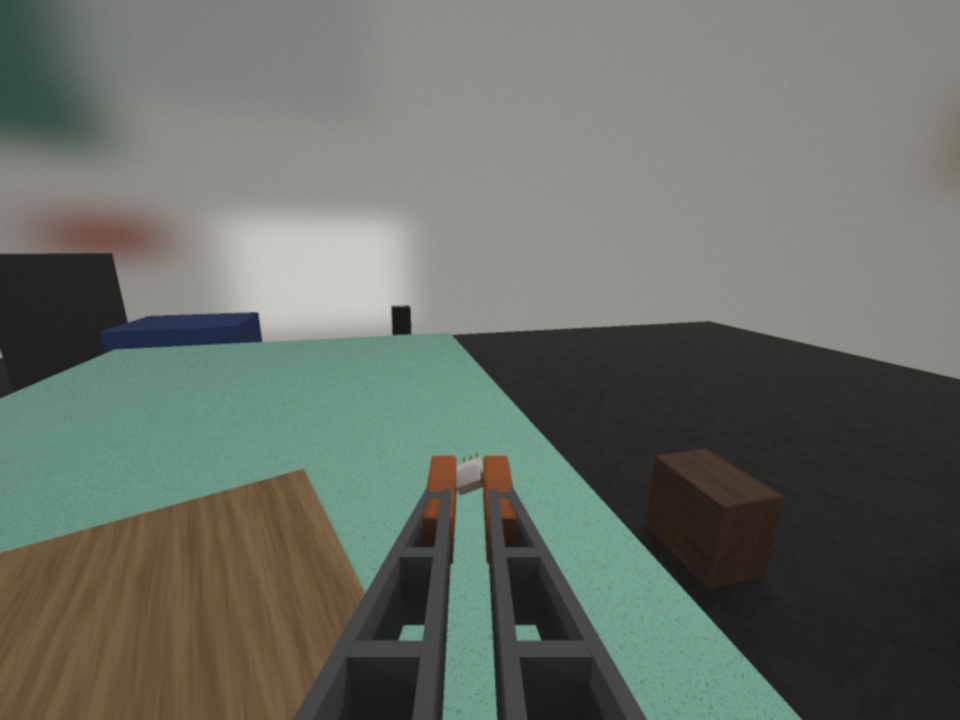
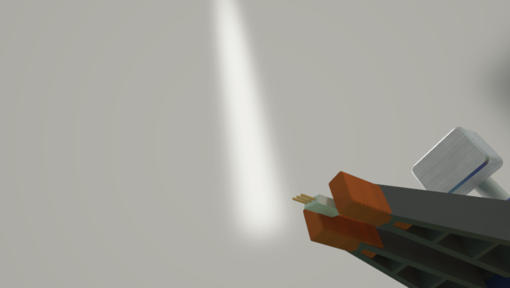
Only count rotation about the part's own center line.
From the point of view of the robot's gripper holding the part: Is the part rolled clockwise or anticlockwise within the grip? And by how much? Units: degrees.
23° anticlockwise

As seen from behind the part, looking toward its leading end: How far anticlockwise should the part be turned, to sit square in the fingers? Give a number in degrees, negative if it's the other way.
-23
